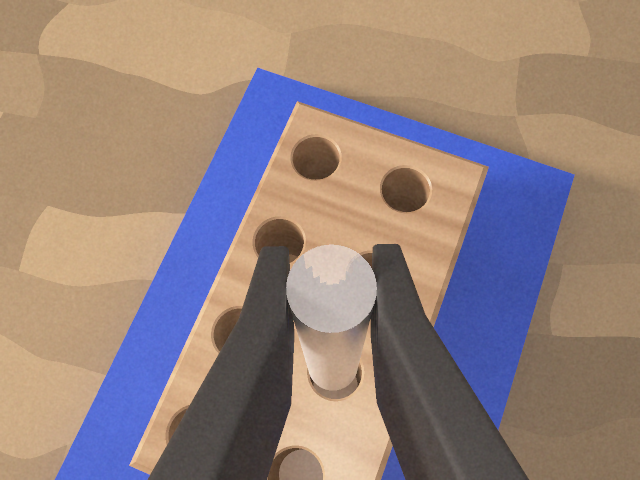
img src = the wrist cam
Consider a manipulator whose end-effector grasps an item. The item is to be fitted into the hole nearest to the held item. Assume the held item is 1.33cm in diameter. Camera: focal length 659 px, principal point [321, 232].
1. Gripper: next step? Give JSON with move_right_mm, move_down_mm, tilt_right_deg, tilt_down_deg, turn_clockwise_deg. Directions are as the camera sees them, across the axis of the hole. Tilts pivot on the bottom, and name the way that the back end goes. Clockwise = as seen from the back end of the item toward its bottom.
{"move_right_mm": 0.8, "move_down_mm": 0.3, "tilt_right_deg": 0, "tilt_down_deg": 0, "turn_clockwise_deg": 0}
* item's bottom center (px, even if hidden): [332, 365]
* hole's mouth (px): [335, 371]
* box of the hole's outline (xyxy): [309, 345, 361, 398]
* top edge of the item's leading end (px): [332, 343]
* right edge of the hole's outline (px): [361, 371]
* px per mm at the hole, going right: 3.5
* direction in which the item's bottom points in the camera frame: [0.02, 0.32, 0.95]
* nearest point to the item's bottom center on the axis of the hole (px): [335, 366]
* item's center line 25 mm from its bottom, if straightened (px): [332, 351]
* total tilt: 0°
